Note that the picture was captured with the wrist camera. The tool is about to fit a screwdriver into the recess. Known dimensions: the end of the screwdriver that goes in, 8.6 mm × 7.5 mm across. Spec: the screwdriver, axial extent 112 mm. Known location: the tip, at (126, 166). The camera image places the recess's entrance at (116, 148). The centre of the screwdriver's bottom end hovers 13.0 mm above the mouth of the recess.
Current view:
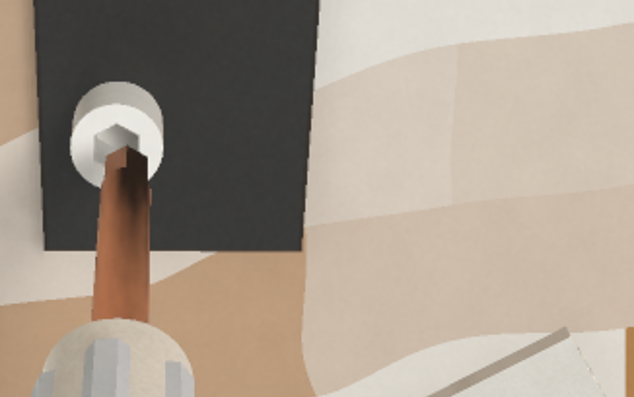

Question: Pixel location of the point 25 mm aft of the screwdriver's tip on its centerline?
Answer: (123, 229)
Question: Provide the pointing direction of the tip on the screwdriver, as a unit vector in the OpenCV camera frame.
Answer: [0.01, -0.58, 0.82]
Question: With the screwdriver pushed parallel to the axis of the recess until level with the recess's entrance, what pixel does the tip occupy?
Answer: (127, 136)
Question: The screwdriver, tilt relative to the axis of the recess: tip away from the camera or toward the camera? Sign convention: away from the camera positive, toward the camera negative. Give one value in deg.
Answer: 0
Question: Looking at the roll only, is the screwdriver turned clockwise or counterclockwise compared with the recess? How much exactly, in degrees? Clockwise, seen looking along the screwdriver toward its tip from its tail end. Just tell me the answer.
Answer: 2° clockwise
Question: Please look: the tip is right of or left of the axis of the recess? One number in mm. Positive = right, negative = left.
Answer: 2.0
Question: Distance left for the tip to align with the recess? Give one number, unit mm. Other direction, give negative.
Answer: 2.0
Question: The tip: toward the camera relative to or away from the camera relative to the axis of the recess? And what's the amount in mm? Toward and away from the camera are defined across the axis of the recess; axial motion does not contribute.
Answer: 2.4 mm toward
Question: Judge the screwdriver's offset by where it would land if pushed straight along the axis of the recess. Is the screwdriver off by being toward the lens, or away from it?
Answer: Toward the lens, 2.4 mm.
